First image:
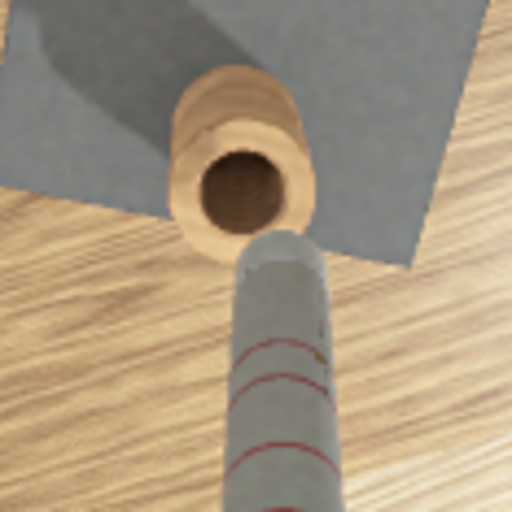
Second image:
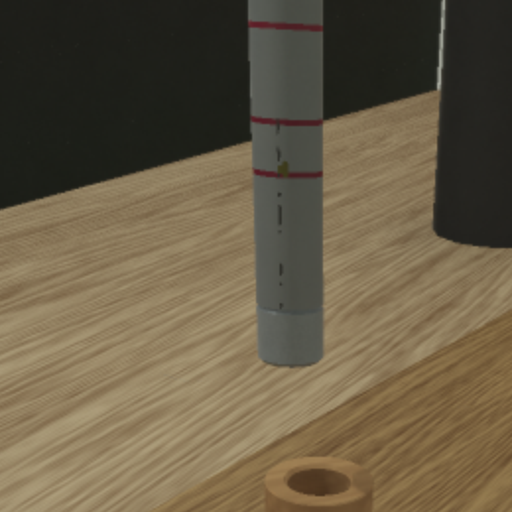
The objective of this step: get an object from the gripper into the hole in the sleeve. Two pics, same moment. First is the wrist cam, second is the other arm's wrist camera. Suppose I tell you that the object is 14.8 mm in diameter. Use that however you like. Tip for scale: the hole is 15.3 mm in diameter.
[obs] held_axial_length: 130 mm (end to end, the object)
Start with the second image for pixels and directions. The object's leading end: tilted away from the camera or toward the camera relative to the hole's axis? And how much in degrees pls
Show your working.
If it were straight, the object would be seen about 69° from end-on
It's seen about 74° from end-on
Its back end leans 74 - 69 = 5° away from the camera, so its leading end points toward the camera
So: 5° toward

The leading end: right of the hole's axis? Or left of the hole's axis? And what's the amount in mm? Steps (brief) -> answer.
Leading end at (290, 359), hole at (319, 479)
Gap along the axis ≈ 30.2 mm
Pushed straight in, it lands at (290, 478)
Its miss has a component of 28.6 px left
Scale that way ≈ 4.21 px/mm
Offset = 28.6 / 4.21 = 6.8 mm
So: 6.8 mm left

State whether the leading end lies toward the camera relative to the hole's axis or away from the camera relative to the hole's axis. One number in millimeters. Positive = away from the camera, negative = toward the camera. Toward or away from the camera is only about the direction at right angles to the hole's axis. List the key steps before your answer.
The second image: leading end at (290, 359), hole at (319, 479)
The first image: leading end at (280, 271), hole at (242, 194)
Let g be the gap along the axis, d the offset away from the second image's camera, and s the offset to the right in the second image
s ≈ -6.8 mm
In the second image it looks 26.9 mm out along the axis: 0.89 g + 0.45 d + 0.01 s = 26.9
In the first image it looks 5.1 mm across the axis (right is positive): -0.67 d - 0.74 s = 5.1
Solving: g = 30.4 mm, d = -0.1 mm
So: -0.1

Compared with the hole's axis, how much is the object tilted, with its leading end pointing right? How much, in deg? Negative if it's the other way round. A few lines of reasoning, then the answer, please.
Leading end at (290, 359)
50 mm back along its center line: (287, 125)
If it were straight, that would be at (290, 128)
The difference has a component of 3.6 px left
At about 4.92 px/mm, that's 3.6 / 4.92 = 0.7 mm
Its back end leans asin(0.7 / 50) = 1° that way, so its leading end points right
So: 1
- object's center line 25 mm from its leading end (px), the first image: (281, 339)
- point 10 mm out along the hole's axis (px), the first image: (243, 210)
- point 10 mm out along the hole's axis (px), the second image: (320, 441)
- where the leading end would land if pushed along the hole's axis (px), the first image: (272, 216)
